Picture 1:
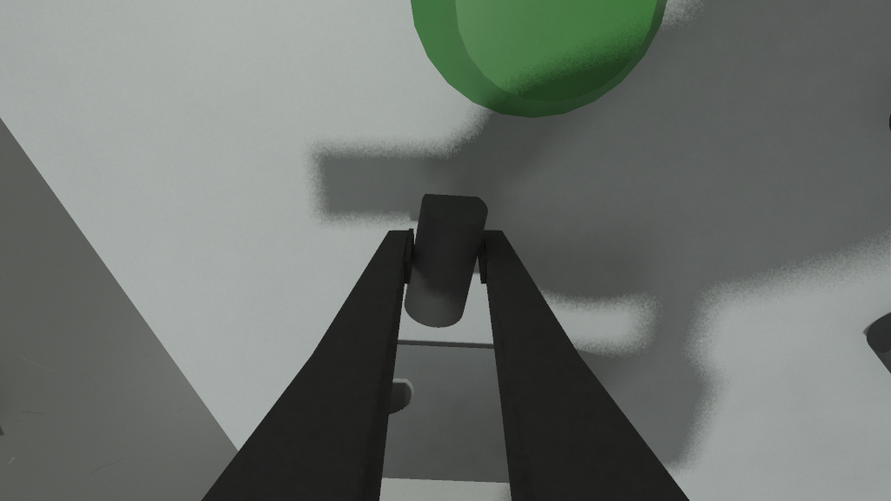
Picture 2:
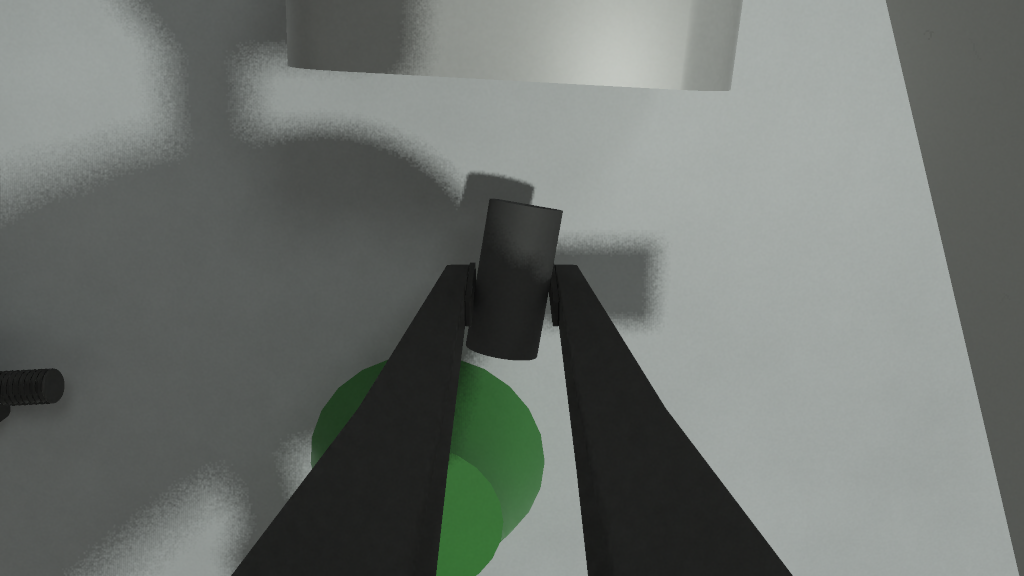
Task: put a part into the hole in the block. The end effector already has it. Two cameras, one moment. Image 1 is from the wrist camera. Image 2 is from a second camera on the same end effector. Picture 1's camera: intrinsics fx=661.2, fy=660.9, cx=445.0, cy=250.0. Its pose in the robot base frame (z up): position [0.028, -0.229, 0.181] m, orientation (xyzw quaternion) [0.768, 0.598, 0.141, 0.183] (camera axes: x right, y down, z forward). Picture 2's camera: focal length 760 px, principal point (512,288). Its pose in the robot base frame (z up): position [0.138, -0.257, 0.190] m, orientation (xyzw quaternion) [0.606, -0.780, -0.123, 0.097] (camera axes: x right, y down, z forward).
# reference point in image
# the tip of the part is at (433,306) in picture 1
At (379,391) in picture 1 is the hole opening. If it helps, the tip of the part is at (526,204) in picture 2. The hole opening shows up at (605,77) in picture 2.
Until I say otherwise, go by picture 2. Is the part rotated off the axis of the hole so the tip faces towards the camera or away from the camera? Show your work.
Tip at (526,204)
20 mm back along its center line: (509,305)
If it were straight, that would be at (520,302)
The difference has a component of 5.7 px towards the camera
At about 1.67 px/mm, that's 5.7 / 1.67 = 3.4 mm
Its tail end leans asin(3.4 / 20) = 10° that way, so its tip points away from the camera
=> away

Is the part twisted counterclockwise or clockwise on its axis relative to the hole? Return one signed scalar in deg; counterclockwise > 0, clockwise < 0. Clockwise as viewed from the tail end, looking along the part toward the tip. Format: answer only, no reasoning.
10

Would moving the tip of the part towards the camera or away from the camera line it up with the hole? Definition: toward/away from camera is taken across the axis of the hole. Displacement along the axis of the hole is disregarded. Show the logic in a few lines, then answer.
Picture 2: tip at (526,204), hole at (605,77)
Picture 1: tip at (433,306), hole at (379,391)
Let g be the gap along the axis, d the offset away from picture 2's camera, and s the offset to the right in picture 2
s ≈ -12.9 mm
In picture 2 it looks 24.4 mm out along the axis: 1.0 g - 0.04 d = 24.4
In picture 1 it looks 19.9 mm out along the axis: 0.78 g + 0.63 d + 0.01 s = 19.9
Solving: g = 24.5 mm, d = 1.5 mm
=> towards
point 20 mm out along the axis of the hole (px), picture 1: (379,325)
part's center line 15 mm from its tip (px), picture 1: (444,257)
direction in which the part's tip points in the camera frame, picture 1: [-0.17, 0.80, 0.58]
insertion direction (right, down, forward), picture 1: [-0.05, 0.89, 0.45]
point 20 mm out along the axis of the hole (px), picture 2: (595,187)
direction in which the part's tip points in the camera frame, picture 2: [0.17, -0.98, -0.15]
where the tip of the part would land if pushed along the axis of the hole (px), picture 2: (534,73)
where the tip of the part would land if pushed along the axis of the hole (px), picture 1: (429,388)
